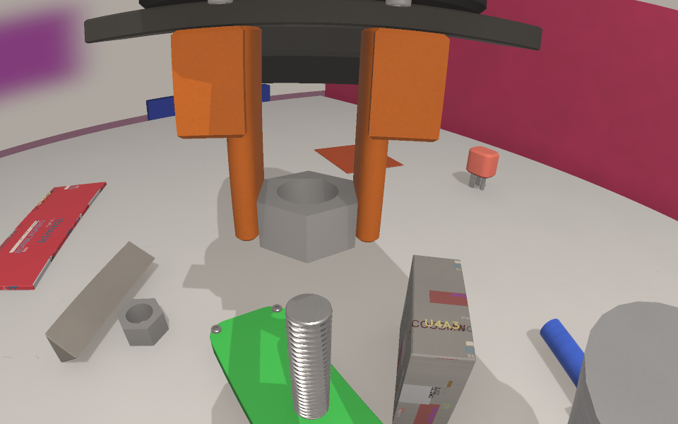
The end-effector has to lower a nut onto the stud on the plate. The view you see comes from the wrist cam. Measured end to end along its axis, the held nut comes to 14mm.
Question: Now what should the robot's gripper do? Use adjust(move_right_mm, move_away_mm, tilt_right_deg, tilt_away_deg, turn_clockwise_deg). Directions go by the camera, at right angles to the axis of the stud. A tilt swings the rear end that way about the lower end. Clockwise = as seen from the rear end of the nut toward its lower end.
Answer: adjust(0.0, 0.0, 0, 0, 0)
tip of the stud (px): (308, 307)
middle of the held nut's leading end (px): (307, 233)
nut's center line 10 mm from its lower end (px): (307, 202)
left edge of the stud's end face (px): (286, 307)
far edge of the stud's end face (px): (308, 293)
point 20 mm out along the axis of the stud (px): (307, 257)
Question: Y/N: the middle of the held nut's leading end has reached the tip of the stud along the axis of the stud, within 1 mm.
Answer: no
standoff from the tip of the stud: 28.2 mm
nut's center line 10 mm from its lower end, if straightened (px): (307, 202)
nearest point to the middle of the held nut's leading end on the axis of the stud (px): (307, 234)
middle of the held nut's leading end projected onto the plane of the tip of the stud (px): (308, 307)
